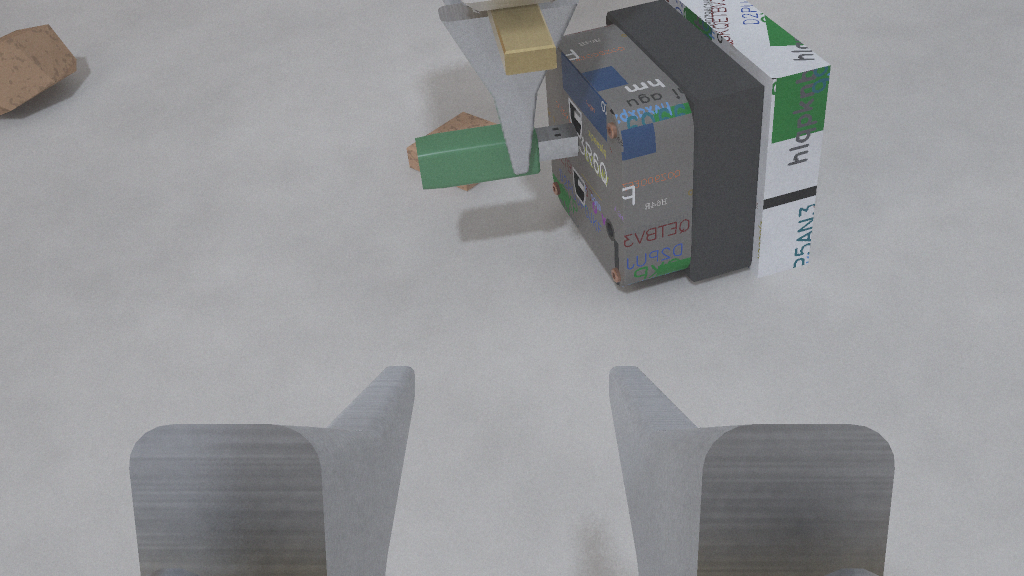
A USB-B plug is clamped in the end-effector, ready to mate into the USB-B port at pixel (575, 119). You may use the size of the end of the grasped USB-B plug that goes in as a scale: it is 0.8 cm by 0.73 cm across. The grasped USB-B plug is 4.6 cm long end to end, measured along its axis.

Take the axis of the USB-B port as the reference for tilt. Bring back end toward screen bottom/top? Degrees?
Toward screen bottom, 5.3°
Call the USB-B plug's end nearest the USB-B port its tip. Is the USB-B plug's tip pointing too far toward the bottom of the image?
Yes
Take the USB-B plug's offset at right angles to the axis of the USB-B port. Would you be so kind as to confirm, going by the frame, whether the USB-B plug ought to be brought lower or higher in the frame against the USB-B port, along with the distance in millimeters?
Higher, 5.9 mm
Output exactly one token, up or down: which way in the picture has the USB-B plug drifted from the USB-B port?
down
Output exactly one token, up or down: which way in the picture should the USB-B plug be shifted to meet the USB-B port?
up
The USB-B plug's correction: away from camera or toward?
Away from the camera.
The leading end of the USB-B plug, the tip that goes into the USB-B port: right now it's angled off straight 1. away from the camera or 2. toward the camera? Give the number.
2
